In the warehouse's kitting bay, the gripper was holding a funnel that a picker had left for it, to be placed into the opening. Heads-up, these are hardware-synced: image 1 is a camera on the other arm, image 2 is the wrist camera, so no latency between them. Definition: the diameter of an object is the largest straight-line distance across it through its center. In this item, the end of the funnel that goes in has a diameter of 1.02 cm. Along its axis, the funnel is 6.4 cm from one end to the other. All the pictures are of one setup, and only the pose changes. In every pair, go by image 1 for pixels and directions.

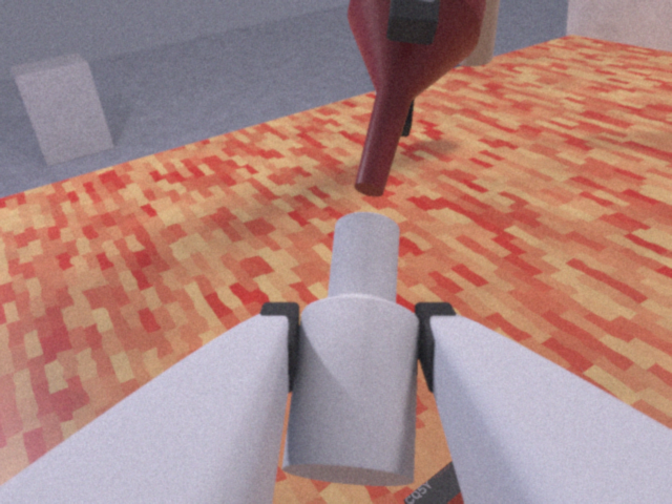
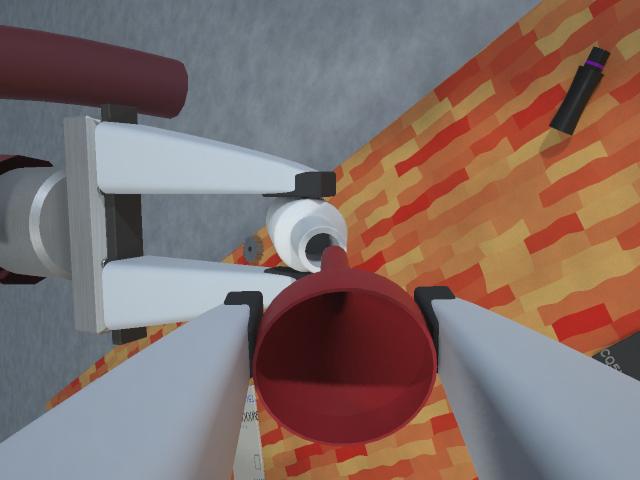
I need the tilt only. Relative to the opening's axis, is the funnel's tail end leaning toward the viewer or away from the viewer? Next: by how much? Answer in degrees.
Toward, 9°

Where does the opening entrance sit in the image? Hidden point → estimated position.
(367, 227)

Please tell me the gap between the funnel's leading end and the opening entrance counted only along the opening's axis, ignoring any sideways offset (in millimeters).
12.5 mm

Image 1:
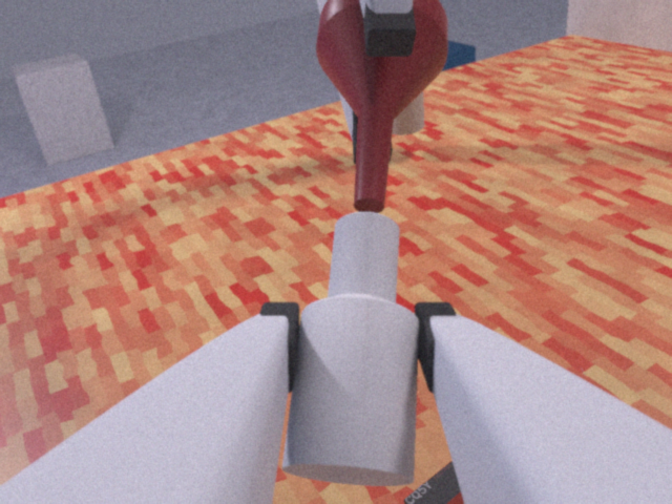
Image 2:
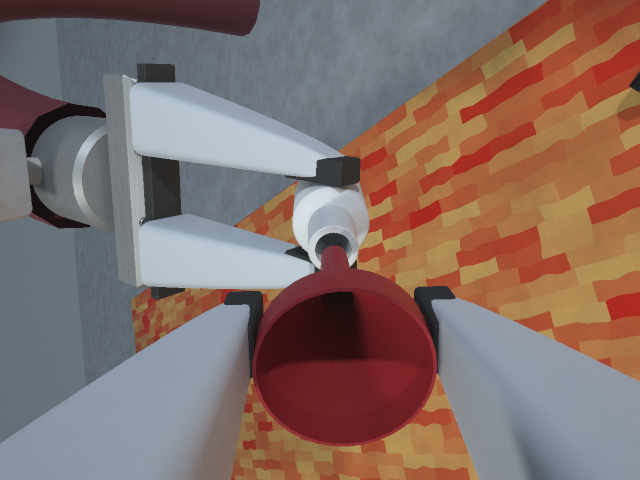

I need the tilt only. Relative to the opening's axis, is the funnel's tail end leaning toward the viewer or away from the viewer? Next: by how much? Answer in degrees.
0°

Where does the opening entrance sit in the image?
(367, 227)

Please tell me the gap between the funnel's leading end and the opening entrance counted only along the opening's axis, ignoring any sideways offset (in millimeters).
6.5 mm

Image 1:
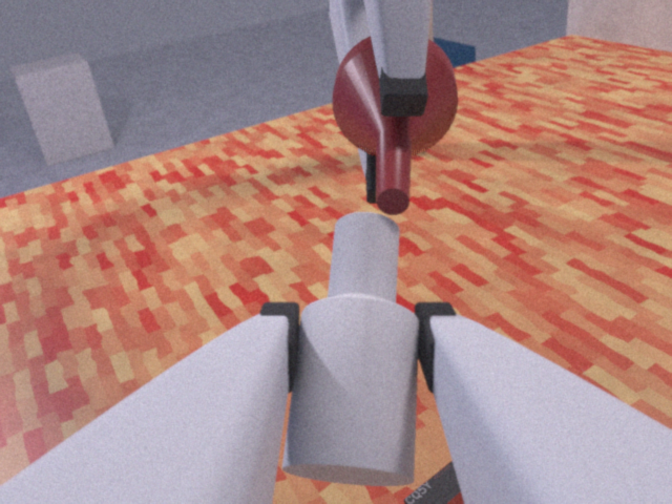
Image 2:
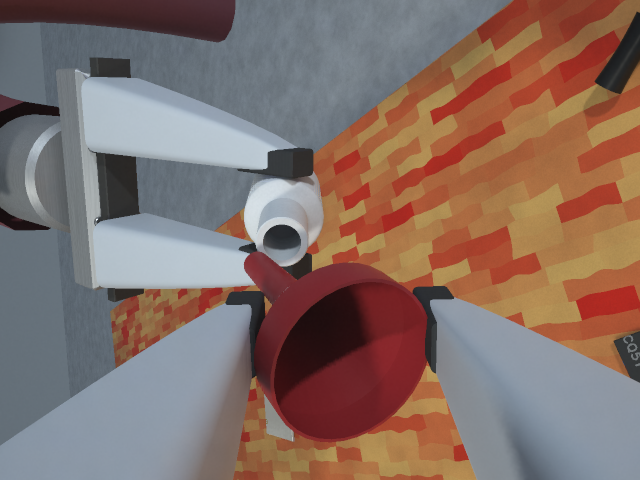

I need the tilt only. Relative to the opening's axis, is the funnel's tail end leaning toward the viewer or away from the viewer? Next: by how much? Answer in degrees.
Away, 23°

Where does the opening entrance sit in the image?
(367, 227)

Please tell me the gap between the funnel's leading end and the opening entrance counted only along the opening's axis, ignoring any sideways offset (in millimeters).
3.5 mm

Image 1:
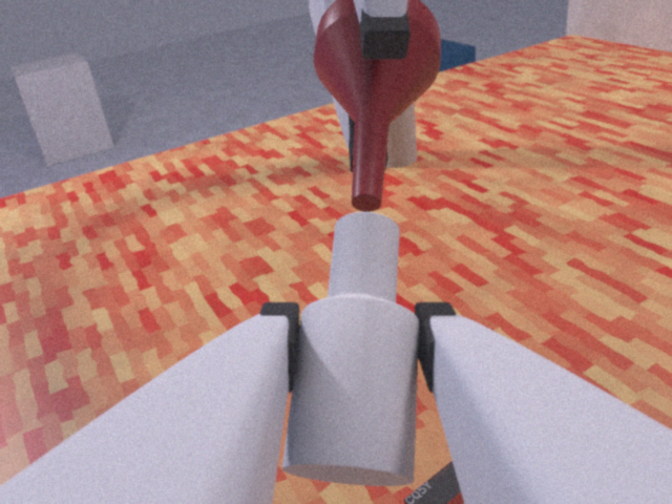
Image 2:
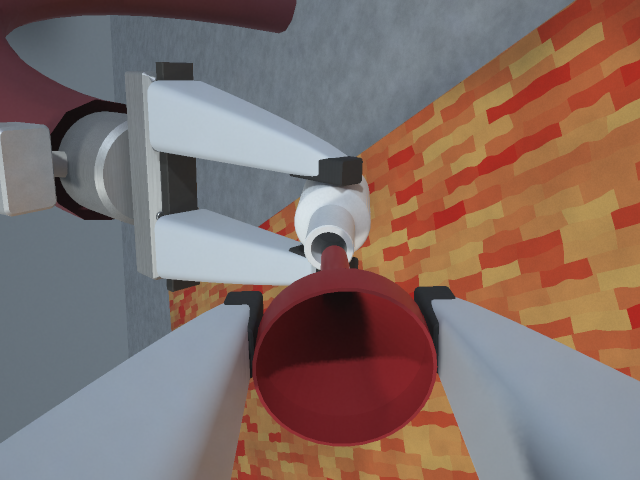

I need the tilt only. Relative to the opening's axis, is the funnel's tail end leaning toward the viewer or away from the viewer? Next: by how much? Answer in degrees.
Away, 4°

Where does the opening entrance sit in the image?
(367, 227)

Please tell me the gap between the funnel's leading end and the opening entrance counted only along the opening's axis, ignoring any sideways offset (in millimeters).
8.7 mm

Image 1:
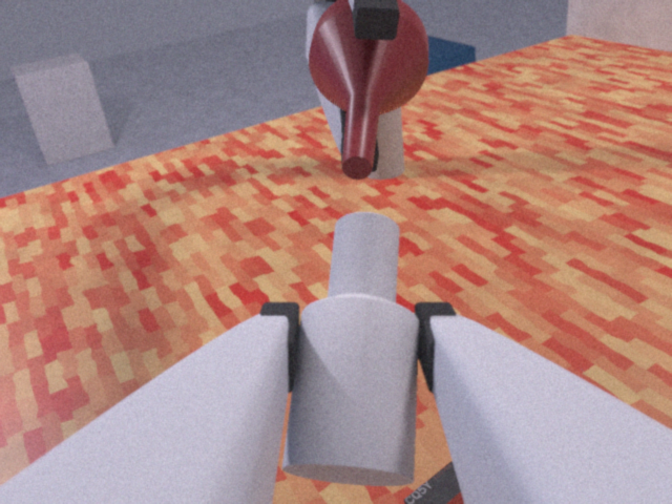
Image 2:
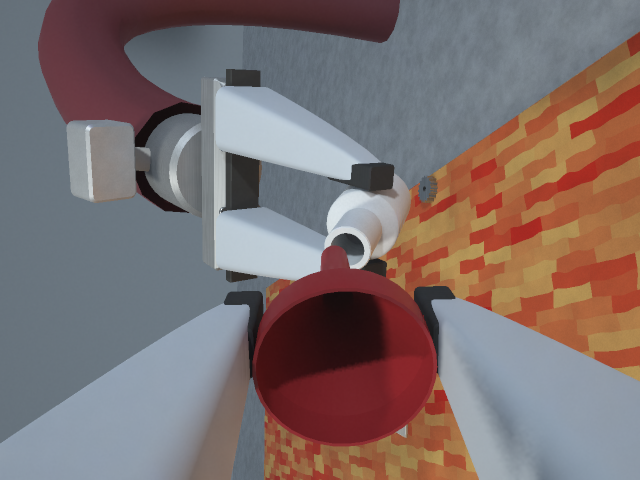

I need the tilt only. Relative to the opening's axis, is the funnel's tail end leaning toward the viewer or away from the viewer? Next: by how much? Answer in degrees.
Away, 16°

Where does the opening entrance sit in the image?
(367, 227)

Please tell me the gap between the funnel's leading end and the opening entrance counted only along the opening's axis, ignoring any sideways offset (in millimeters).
18.0 mm

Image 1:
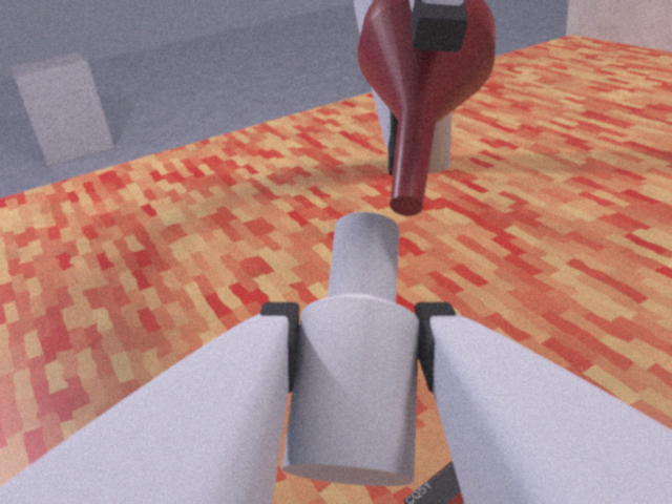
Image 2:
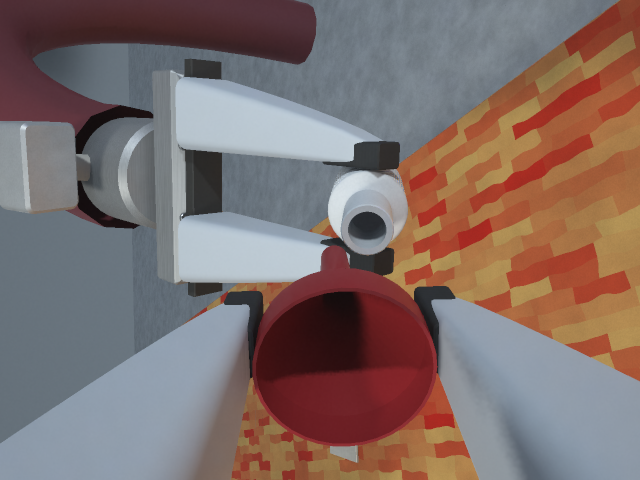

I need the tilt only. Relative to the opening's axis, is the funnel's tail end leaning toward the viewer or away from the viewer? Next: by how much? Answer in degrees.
Away, 6°

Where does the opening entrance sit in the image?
(367, 227)

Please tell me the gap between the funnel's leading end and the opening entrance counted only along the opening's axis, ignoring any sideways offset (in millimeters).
1.3 mm
